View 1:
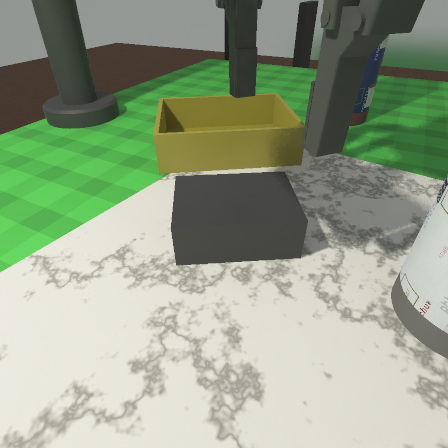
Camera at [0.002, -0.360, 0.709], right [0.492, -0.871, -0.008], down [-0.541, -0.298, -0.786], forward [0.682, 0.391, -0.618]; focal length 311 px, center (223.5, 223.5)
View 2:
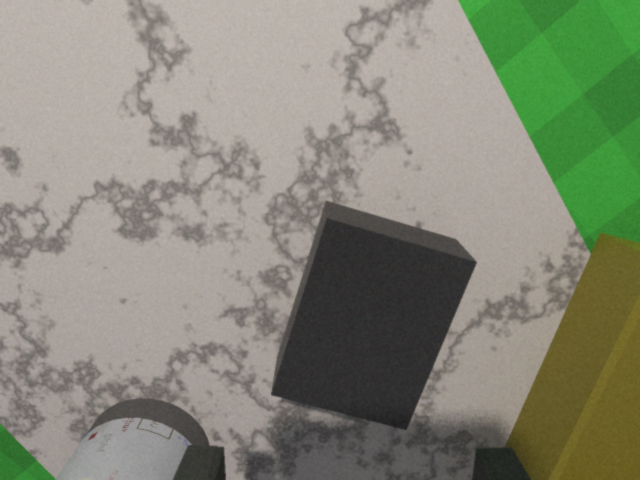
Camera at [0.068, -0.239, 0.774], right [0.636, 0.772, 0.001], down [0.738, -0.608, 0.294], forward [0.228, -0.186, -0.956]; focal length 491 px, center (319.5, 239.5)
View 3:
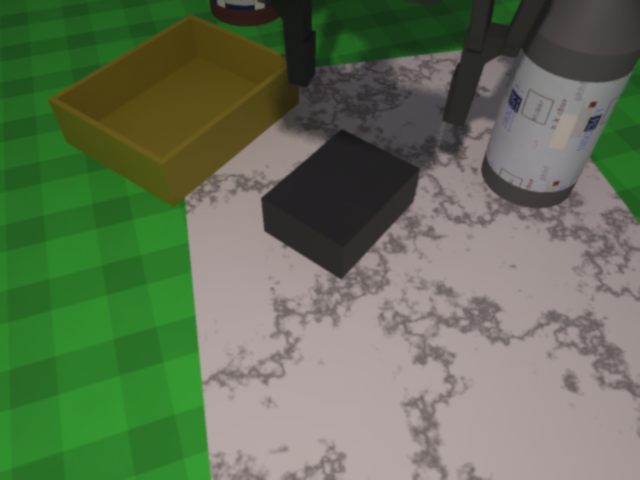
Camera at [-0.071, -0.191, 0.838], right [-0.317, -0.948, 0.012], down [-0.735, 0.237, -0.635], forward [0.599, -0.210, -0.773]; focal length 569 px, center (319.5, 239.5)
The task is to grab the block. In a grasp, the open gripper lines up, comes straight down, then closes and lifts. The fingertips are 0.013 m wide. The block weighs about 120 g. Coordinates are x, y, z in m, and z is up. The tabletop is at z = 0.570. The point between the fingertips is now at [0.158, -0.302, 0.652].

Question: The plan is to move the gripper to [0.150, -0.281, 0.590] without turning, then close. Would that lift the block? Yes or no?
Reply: Yes
